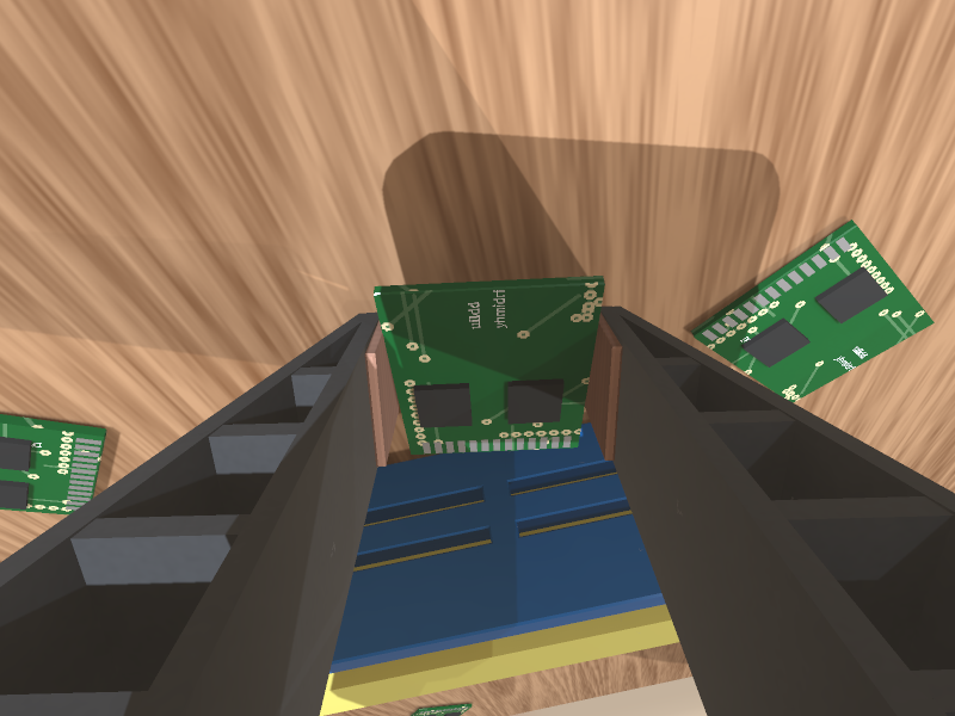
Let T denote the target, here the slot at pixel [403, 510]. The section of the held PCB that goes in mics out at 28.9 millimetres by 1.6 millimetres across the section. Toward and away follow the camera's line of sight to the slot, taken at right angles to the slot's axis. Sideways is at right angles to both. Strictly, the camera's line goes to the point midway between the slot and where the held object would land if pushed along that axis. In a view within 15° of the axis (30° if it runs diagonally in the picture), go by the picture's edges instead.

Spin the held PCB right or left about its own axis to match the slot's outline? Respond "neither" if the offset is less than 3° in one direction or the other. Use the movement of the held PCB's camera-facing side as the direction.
Right
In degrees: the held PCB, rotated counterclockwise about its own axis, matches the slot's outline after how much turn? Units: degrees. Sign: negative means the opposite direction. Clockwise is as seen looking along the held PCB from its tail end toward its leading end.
7.3
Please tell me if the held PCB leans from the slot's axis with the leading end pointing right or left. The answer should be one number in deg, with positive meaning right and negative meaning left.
-5.7
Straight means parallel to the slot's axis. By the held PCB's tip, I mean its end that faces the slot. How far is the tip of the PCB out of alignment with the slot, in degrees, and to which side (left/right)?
5.7 degrees, left
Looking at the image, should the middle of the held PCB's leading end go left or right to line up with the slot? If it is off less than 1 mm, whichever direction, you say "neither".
Left
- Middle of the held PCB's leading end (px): [494, 447]
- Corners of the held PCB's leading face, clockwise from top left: [411, 447], [576, 440], [577, 448], [411, 455]
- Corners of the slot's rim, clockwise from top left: [325, 519], [481, 487], [483, 500], [325, 533]
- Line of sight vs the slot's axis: 28.5°
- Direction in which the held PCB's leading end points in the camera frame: [0.04, 0.64, 0.77]
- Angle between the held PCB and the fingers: 62.4°
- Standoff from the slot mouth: 11.8 mm
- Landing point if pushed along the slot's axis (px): [501, 479]
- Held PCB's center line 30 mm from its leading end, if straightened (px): [468, 336]
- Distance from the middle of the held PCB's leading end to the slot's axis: 19.2 mm
